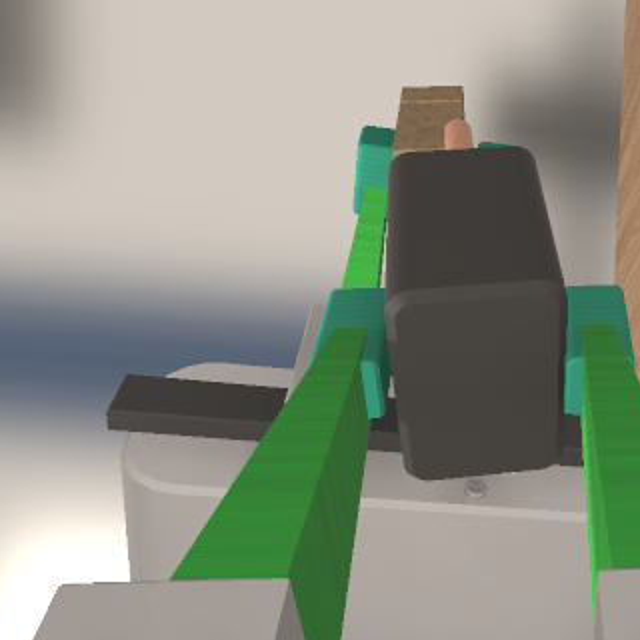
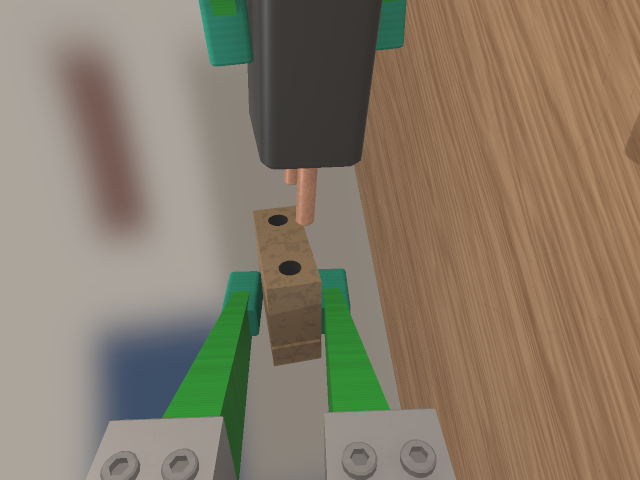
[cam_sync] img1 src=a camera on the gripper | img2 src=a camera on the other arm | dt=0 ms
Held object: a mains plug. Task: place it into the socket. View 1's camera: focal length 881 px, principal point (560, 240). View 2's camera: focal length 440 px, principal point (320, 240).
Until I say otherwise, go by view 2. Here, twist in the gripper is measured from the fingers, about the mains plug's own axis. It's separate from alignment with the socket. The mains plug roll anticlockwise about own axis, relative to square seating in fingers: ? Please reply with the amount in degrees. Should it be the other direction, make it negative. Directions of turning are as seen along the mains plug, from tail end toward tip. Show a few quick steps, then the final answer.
Across its tip, its midline runs from (289, 201) to (305, 200)
Square in the fingers, that would run from (289, 201) to (305, 200)
So it's rolled about 0°
Answer: 0
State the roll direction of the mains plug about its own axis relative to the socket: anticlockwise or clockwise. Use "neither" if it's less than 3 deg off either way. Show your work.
Across its tip, its midline runs from (289, 201) to (305, 200)
Matched to the socket, that would run from (289, 201) to (305, 200)
So it's rolled about 0°
Answer: neither
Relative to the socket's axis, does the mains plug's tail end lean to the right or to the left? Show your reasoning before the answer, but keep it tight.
Tip at (297, 200)
30 mm back along its center line: (302, 80)
If it were straight, that would be at (293, 79)
The difference has a component of 8.9 px to the right
At about 4.71 px/mm, that's 8.9 / 4.71 = 1.9 mm
Its tail end leans asin(1.9 / 30) = 4° that way, so its tip points to the left
Answer: Right
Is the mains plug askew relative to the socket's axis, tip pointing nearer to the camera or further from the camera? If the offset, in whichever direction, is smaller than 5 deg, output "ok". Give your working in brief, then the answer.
If it were straight, the mains plug would be seen about 58° from end-on
It's seen about 58° from end-on
Its tail end leans 58 - 58 = 0°
Answer: ok
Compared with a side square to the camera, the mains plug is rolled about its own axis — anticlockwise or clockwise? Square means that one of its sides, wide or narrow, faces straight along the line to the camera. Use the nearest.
Anticlockwise
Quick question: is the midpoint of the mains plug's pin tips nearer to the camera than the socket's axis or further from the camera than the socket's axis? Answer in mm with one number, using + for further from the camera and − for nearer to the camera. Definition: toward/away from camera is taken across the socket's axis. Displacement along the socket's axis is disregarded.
12.0
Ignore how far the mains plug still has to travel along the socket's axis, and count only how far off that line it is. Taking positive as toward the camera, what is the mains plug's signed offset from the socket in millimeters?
-12.0 mm
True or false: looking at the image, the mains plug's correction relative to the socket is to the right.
False
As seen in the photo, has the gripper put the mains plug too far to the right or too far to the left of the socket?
It has put it too far to the right.
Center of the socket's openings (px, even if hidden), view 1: (433, 224)
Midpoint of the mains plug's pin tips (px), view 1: (460, 179)
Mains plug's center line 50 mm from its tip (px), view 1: (481, 389)
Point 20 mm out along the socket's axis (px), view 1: (428, 292)
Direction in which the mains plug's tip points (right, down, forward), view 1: [-0.14, -0.57, 0.81]
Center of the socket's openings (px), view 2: (283, 242)
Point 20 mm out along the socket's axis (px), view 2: (278, 165)
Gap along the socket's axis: 3.9 mm
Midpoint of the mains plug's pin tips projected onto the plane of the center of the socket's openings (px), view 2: (298, 213)
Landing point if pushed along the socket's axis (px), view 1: (461, 168)
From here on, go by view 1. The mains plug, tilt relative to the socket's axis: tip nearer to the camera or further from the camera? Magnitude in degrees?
0 deg
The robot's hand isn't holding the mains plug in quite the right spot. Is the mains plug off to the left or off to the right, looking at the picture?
It's off to the right.
